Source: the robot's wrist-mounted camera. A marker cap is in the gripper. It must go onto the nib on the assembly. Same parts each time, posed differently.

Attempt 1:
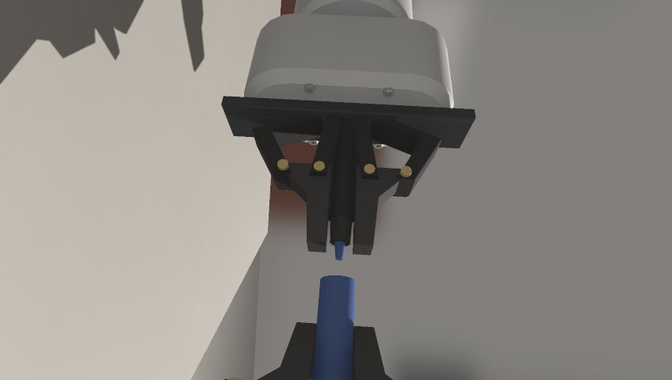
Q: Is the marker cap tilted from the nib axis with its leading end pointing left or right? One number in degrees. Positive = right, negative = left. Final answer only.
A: 0
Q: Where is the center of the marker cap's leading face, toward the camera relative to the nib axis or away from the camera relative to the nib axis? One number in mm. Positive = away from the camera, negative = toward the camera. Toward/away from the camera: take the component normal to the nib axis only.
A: 0.0

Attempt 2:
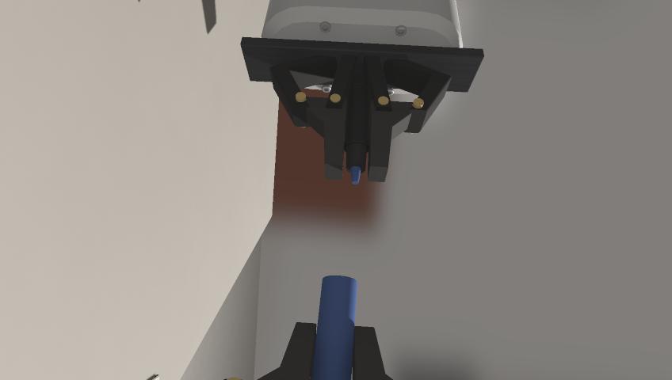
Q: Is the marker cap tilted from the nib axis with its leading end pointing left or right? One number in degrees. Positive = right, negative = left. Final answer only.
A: +2
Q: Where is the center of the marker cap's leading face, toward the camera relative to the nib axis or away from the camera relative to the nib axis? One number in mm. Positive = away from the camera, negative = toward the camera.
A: +8.2

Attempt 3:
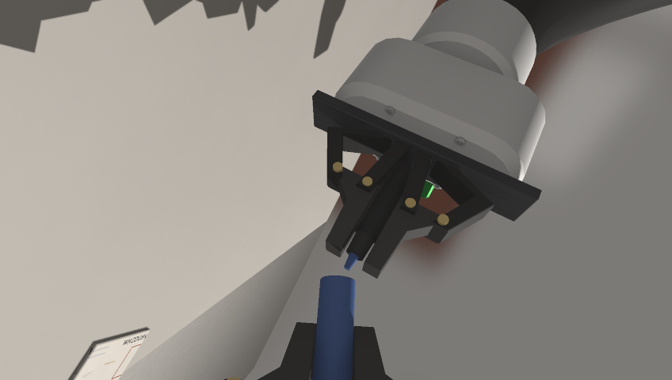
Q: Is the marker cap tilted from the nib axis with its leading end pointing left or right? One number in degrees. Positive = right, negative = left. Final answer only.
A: -27
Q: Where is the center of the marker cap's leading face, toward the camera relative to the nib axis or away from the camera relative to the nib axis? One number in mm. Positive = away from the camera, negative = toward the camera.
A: -10.8

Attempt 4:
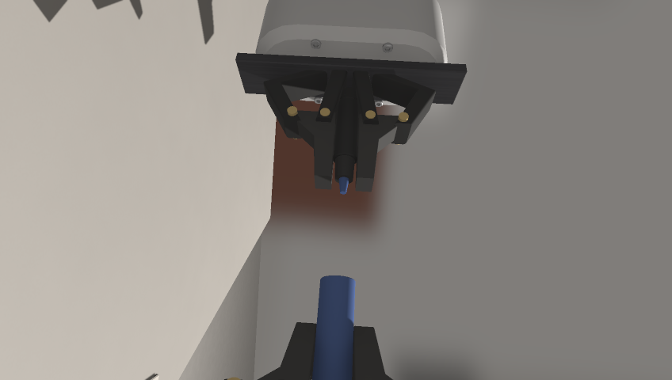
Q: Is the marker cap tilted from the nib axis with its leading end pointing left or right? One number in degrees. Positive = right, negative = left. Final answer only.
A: 0
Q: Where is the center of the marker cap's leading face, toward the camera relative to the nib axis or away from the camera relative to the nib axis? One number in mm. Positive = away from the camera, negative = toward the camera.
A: -1.6

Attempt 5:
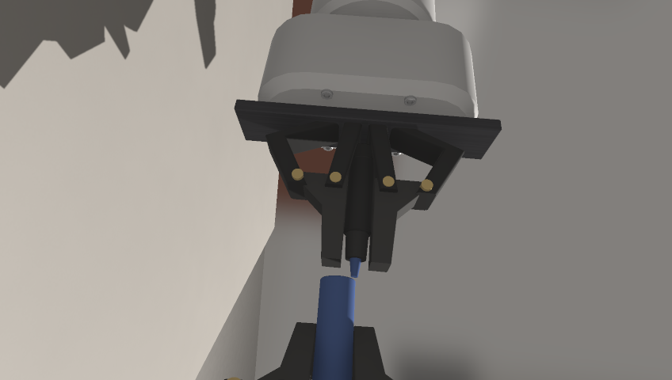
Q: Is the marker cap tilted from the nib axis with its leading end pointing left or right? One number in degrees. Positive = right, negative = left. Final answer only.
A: -2
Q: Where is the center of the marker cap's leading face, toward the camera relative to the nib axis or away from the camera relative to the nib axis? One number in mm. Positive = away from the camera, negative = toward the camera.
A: +3.2

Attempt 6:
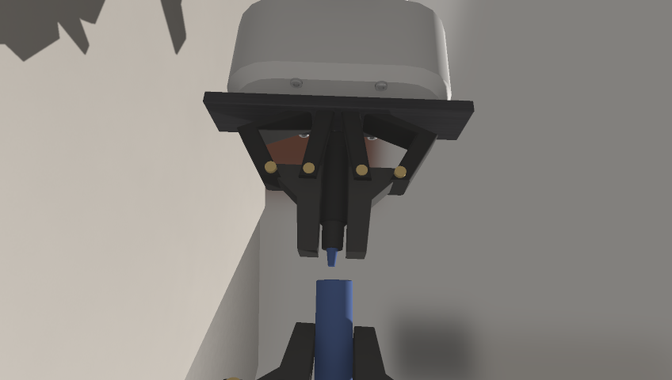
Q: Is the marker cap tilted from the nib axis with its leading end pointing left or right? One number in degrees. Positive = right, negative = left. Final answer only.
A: -2
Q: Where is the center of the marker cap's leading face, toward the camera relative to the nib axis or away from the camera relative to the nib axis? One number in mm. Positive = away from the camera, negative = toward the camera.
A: -2.0

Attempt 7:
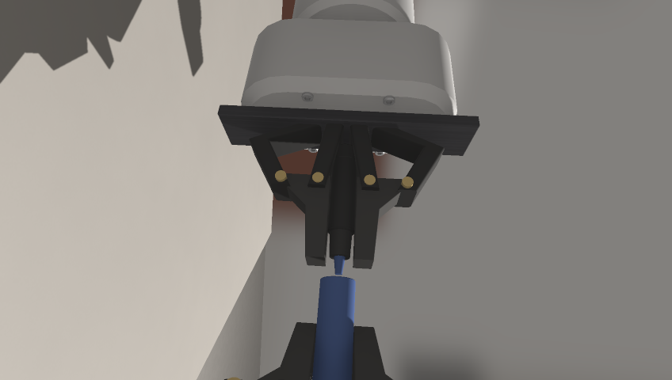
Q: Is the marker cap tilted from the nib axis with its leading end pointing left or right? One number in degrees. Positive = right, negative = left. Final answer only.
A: 0
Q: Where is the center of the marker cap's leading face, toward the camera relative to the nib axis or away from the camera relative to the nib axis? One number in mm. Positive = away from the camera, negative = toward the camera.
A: +0.3

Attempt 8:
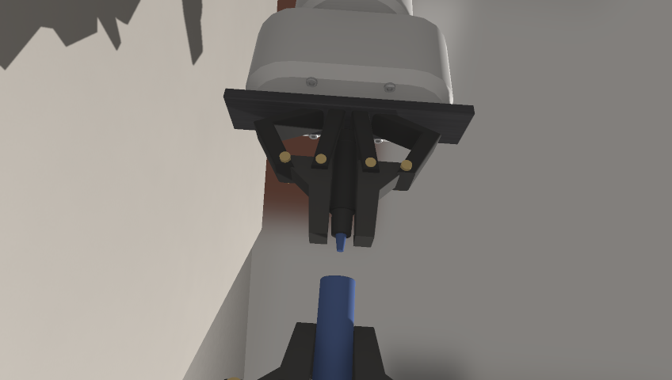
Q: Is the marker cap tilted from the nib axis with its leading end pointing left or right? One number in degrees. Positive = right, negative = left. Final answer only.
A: 0
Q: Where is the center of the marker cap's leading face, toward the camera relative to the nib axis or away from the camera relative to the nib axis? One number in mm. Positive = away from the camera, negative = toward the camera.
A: -0.2
